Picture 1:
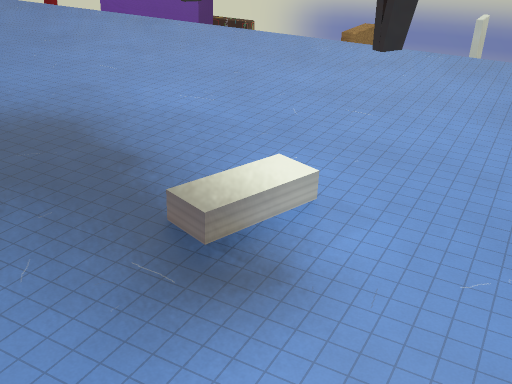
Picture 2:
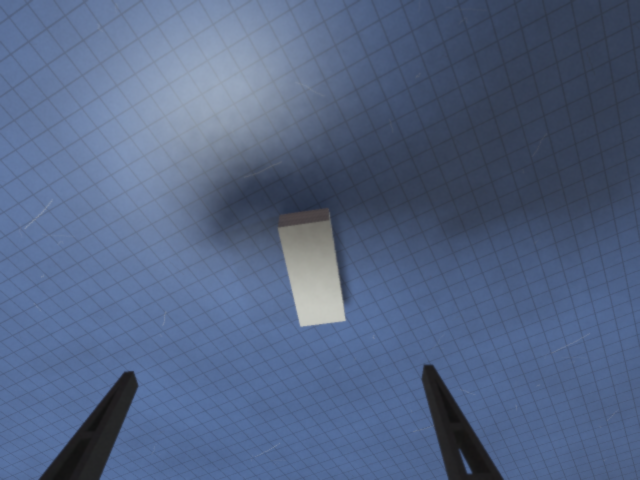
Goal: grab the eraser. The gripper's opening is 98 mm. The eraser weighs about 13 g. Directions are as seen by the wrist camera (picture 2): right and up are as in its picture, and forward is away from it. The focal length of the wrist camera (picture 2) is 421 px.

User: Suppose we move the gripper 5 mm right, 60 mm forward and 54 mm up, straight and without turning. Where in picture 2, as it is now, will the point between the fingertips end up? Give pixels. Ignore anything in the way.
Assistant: (302, 223)

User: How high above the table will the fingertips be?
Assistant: -7 mm

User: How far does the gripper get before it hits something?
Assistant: About 75 mm
